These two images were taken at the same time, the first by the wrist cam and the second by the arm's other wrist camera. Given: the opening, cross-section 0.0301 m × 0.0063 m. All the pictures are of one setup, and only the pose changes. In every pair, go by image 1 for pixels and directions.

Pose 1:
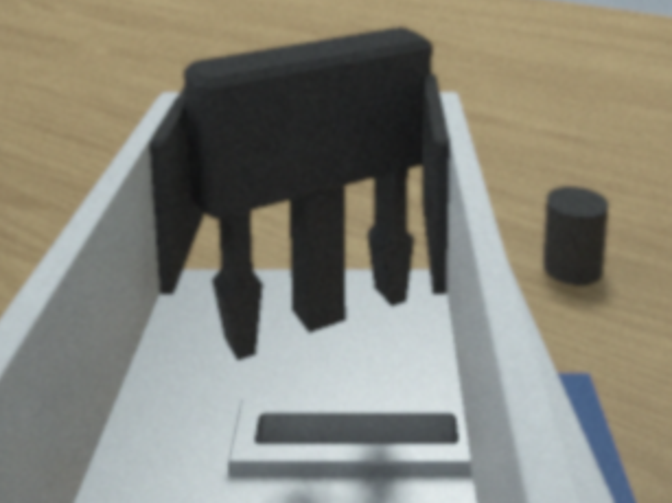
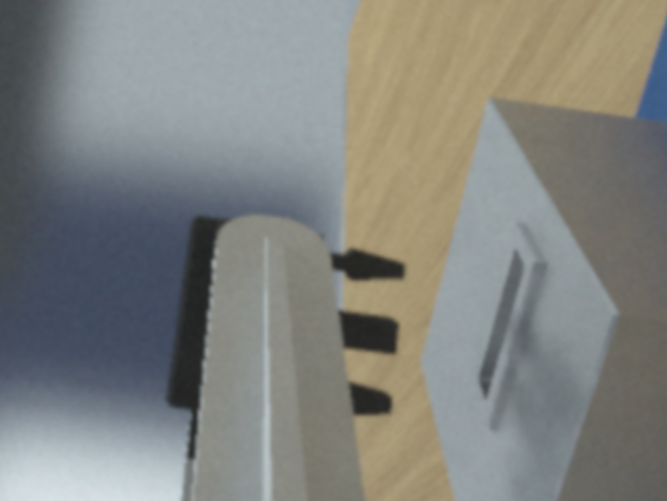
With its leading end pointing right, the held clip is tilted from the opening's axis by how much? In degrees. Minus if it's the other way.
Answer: 0

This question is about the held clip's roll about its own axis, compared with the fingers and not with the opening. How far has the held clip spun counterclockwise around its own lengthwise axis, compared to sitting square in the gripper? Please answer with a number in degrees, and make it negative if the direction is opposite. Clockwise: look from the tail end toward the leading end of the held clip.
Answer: 29

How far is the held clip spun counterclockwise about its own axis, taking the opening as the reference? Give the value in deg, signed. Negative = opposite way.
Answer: 29

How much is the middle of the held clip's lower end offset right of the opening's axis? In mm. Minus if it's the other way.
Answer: -5

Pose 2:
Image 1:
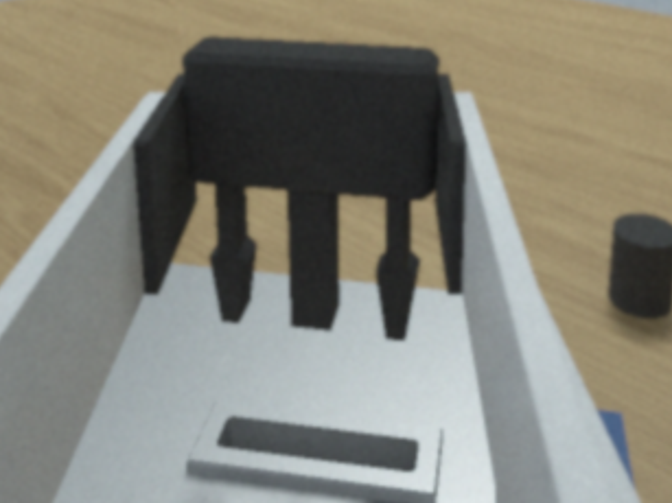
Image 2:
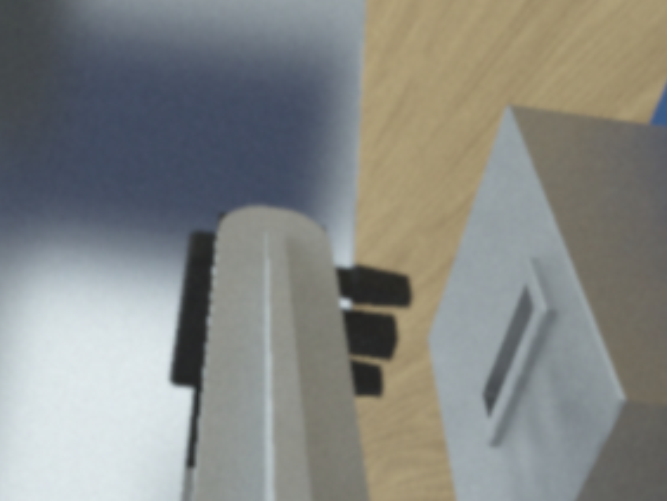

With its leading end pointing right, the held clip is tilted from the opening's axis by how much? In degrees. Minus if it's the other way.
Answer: 0

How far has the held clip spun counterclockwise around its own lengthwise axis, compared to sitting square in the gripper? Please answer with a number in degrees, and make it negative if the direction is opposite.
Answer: -9

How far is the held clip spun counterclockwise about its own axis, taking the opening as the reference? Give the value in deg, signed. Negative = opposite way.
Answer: 0

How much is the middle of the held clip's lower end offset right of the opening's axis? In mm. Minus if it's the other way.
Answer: 0

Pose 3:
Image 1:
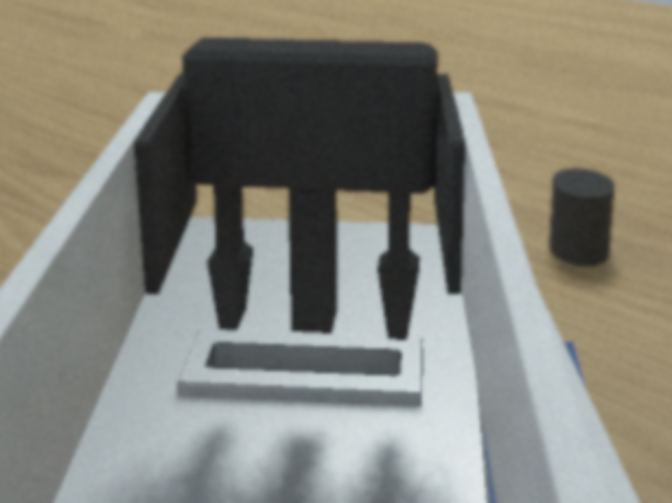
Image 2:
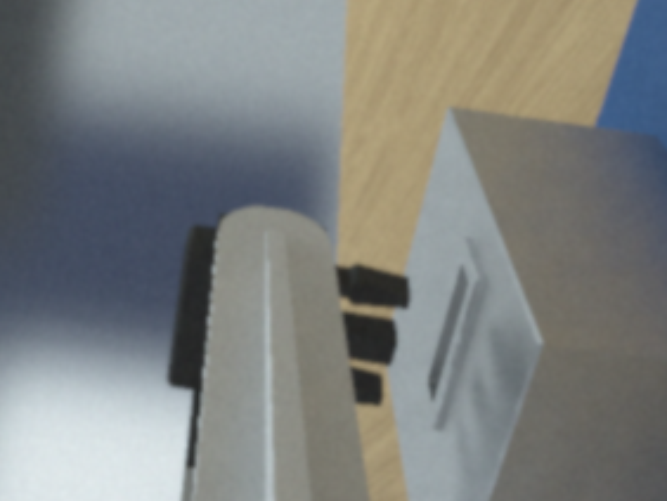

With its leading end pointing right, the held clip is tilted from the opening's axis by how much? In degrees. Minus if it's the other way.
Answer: 0

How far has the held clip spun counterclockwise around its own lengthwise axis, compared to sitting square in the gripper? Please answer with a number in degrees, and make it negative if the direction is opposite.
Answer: -5

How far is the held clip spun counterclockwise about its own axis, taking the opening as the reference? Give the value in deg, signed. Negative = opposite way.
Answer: -2

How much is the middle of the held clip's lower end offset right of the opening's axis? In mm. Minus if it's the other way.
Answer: 2
